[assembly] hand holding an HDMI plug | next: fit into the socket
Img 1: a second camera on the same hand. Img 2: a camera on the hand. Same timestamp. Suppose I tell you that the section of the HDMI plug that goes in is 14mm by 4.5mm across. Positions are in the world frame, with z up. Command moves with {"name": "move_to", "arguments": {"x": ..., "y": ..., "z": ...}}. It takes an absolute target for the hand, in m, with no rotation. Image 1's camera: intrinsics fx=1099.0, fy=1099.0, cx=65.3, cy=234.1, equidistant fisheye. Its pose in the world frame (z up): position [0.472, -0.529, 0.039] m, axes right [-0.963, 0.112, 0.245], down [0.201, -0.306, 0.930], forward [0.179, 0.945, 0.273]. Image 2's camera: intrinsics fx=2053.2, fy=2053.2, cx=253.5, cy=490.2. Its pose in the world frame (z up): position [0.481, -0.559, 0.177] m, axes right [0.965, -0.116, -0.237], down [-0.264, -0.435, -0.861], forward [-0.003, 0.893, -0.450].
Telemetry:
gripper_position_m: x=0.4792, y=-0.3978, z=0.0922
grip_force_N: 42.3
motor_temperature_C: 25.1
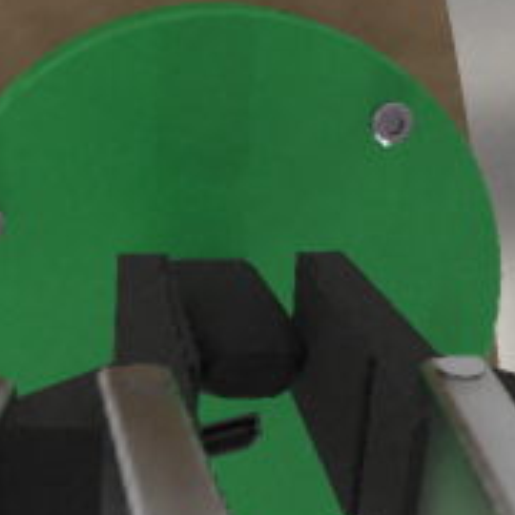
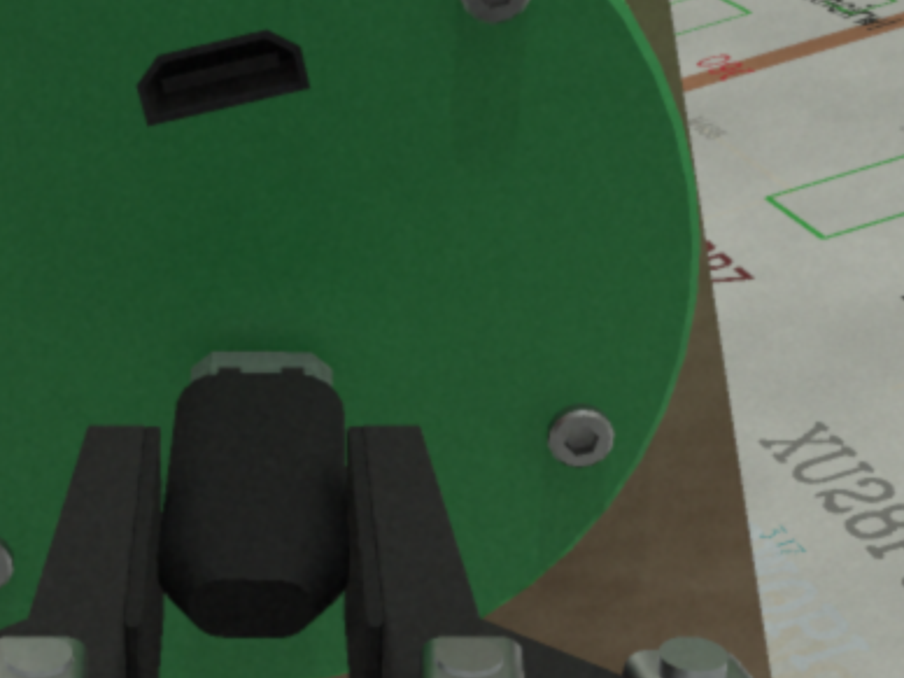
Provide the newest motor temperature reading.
25.1 C
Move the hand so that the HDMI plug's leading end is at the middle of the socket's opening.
{"name": "move_to", "arguments": {"x": 0.4826, "y": -0.3963, "z": 0.1220}}
